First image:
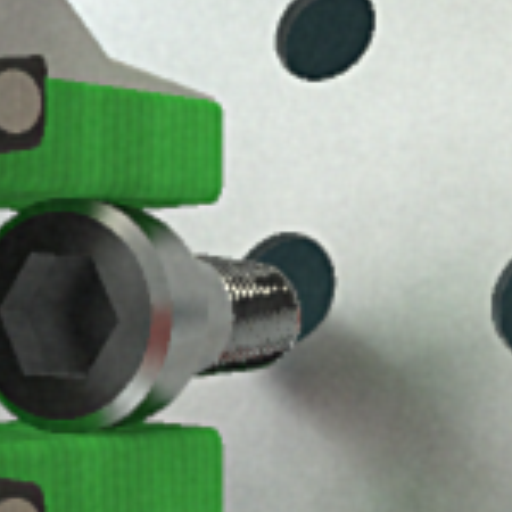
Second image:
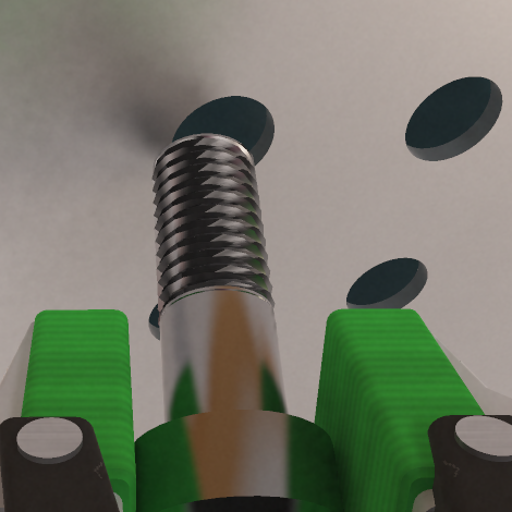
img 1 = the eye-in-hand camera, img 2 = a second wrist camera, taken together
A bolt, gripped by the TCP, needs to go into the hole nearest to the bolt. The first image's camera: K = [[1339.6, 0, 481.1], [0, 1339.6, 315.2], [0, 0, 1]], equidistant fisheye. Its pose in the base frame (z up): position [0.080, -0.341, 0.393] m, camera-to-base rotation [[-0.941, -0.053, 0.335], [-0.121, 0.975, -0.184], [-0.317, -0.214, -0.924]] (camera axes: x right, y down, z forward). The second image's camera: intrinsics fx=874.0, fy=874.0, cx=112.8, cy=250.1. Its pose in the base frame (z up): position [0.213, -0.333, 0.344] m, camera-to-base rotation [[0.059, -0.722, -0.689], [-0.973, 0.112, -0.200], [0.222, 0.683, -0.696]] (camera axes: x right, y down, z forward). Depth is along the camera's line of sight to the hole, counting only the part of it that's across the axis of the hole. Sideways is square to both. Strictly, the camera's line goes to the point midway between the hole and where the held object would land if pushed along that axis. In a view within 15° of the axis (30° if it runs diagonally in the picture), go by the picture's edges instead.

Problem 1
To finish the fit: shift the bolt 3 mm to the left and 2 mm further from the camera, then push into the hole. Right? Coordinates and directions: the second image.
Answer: Not yet. That move goes the wrong way. Tilt the bolt's back end 14.8° to the right and 2.8° nearer to the camera, pivoting on its tip. Shift the bolt 3 mm to the right and 2 mm further from the camera. Then push it straight in.
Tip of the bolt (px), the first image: (251, 315)
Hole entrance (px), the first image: (282, 288)
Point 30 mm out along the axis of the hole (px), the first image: (137, 213)
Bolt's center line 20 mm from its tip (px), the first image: (178, 315)
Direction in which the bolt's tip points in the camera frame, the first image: [0.18, 0.00, 0.98]
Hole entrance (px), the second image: (222, 141)
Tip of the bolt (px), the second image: (202, 166)
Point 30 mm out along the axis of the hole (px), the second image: (318, 325)
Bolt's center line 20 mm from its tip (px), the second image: (216, 312)
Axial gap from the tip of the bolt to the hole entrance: 5 mm
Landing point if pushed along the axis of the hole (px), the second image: (190, 141)
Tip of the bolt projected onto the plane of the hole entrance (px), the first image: (272, 325)
